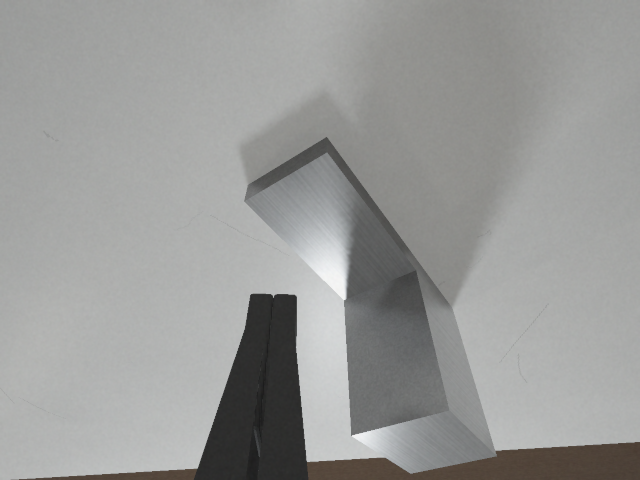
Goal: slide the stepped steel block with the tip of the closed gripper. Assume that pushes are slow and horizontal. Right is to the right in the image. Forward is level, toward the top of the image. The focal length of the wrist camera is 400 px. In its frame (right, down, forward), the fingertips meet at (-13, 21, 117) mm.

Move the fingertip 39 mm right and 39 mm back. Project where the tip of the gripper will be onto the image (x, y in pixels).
(393, 377)

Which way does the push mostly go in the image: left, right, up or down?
right

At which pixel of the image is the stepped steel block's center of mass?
(399, 338)

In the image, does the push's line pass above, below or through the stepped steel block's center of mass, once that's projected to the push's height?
Through it

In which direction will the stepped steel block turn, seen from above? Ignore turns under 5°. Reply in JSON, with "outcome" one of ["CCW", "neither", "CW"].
{"outcome": "neither"}

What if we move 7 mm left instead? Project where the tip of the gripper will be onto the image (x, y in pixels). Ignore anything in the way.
(250, 311)

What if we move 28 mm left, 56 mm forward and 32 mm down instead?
(156, 74)

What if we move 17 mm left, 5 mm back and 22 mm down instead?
(230, 269)

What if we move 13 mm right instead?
(319, 311)

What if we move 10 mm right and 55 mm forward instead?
(303, 142)

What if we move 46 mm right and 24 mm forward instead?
(450, 253)

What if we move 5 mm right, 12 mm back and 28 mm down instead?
(296, 269)

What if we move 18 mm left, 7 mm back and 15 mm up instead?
(208, 371)
